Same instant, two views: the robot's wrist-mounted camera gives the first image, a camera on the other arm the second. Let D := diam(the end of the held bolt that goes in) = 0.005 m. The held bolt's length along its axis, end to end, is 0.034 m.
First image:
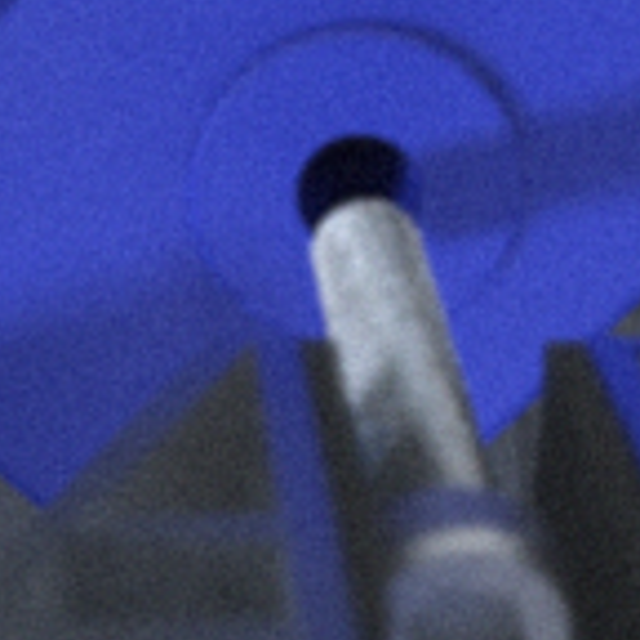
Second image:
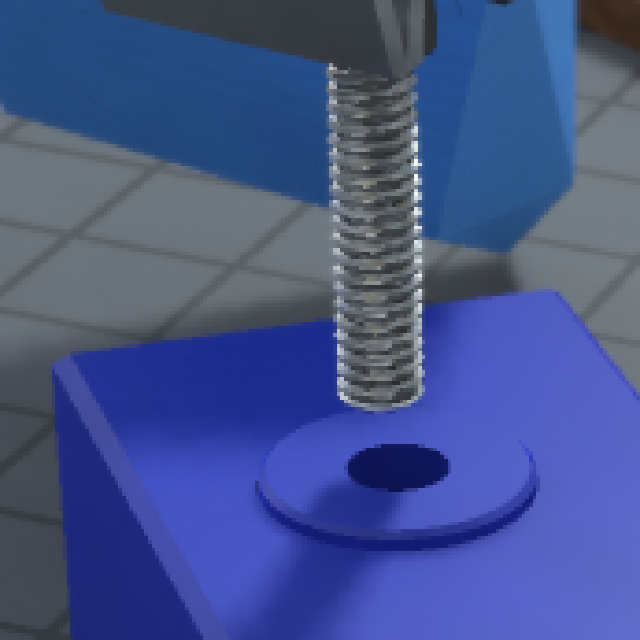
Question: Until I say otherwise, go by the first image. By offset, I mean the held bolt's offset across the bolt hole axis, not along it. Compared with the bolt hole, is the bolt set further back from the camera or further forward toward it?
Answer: Further back
